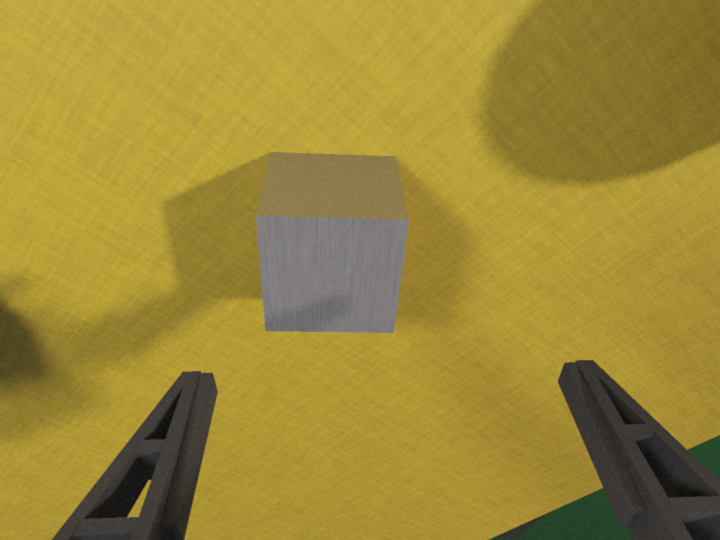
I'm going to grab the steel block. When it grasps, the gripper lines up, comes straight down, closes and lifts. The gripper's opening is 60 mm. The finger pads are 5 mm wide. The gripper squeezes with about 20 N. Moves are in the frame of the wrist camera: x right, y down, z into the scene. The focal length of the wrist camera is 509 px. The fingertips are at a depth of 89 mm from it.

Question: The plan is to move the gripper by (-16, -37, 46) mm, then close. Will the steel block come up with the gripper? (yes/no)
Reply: yes

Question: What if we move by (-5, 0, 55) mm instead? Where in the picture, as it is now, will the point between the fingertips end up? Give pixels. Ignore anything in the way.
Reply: (359, 335)

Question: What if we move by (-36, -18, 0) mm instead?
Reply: (180, 272)

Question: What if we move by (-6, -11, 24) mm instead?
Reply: (357, 302)
